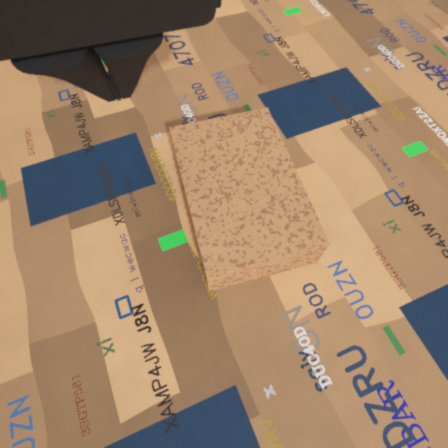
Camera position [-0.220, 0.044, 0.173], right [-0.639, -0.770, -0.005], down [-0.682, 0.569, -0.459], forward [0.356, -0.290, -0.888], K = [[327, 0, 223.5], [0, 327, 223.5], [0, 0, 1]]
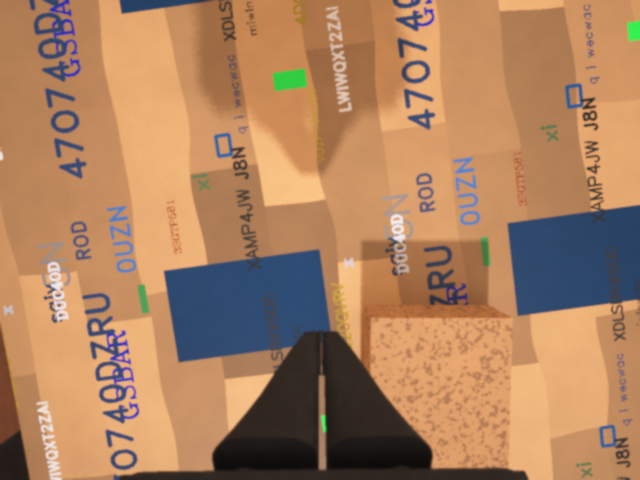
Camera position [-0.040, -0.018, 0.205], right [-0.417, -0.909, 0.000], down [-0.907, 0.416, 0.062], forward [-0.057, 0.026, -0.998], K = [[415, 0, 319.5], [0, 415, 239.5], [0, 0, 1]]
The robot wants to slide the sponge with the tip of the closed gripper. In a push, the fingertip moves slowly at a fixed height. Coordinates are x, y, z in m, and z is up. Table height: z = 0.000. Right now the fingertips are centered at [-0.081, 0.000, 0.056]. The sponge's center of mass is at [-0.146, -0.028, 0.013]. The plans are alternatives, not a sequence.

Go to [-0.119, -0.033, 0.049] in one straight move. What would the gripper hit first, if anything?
Nothing

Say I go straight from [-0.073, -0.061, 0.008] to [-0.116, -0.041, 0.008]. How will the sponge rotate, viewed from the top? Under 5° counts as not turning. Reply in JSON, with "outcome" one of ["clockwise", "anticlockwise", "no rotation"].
{"outcome": "no rotation"}

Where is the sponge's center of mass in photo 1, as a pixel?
[240, 193]

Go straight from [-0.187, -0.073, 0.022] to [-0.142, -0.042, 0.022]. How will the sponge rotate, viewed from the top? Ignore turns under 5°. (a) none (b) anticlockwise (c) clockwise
b

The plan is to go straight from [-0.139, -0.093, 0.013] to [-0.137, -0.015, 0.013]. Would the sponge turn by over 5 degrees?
Yes.

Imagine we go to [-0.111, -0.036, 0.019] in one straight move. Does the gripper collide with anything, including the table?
Yes.

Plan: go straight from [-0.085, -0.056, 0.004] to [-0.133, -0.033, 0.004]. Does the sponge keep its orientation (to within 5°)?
Yes.

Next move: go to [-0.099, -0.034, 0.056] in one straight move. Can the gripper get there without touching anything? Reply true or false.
true

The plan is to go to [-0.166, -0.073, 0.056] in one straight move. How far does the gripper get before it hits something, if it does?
All the way
